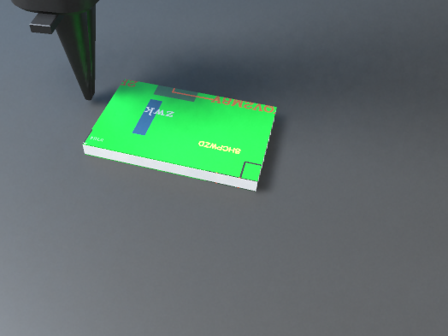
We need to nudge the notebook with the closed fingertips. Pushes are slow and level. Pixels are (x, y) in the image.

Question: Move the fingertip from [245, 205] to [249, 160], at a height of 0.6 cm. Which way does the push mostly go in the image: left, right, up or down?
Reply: up

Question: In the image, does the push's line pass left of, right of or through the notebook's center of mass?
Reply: Right of it

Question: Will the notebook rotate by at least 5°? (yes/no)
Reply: yes
